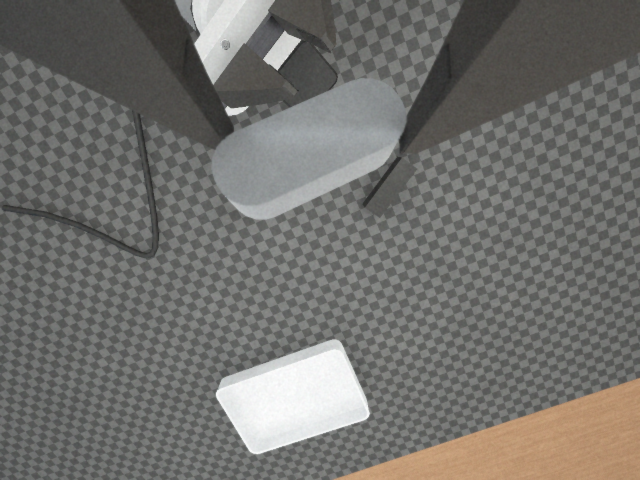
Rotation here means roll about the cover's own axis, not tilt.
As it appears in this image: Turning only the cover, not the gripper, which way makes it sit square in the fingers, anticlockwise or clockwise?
clockwise

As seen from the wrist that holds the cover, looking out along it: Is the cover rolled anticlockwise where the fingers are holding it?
yes

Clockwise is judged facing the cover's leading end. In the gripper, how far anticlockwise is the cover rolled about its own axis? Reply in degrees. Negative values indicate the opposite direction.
-26.9

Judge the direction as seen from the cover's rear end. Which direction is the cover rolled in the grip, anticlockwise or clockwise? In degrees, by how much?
anticlockwise, 26.9°
